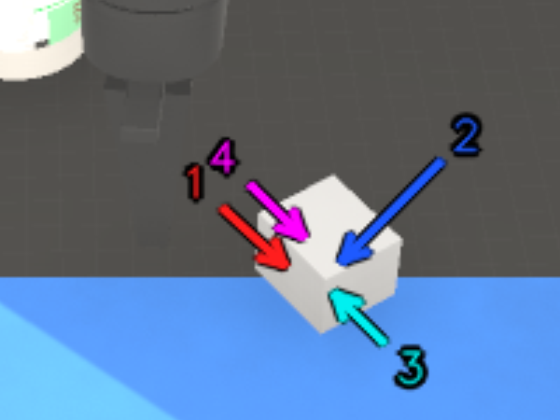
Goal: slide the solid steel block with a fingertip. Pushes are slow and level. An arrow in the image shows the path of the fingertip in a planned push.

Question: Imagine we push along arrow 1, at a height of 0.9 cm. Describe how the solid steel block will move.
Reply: It slides, and turns counterclockwise by about 30° (seen from above).
